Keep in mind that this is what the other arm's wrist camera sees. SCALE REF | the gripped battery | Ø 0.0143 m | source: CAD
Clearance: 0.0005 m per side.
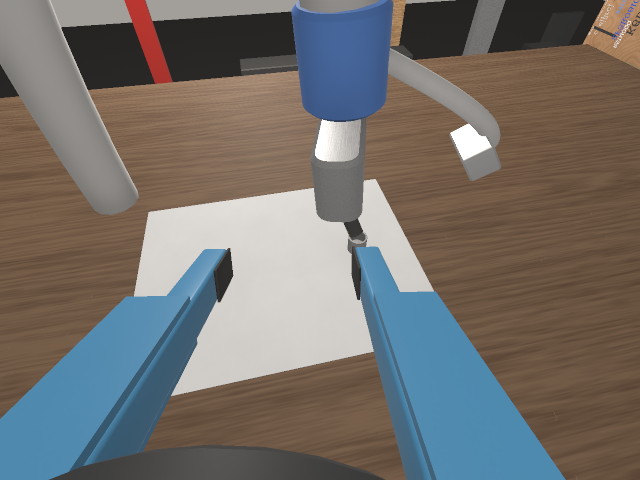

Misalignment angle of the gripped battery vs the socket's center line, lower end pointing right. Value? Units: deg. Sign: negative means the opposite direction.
27.2
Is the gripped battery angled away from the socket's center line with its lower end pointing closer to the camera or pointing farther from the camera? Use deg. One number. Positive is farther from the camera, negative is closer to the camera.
-22.7
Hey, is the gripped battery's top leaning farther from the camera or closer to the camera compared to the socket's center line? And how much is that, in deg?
Farther, 22.7°
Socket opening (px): (357, 236)
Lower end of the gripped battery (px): (356, 233)
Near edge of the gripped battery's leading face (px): (354, 237)
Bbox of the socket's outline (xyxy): [350, 231, 365, 242]
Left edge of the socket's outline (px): (350, 235)
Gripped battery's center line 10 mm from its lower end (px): (352, 224)
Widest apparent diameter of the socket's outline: 16 px
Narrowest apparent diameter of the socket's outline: 11 px
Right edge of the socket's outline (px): (365, 237)
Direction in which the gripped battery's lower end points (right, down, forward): [0.40, 0.85, 0.34]
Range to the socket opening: 32.9 cm
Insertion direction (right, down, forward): [0.01, 0.66, 0.75]
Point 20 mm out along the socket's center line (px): (359, 222)
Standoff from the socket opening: 3.9 mm
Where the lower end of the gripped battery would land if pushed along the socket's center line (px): (355, 236)
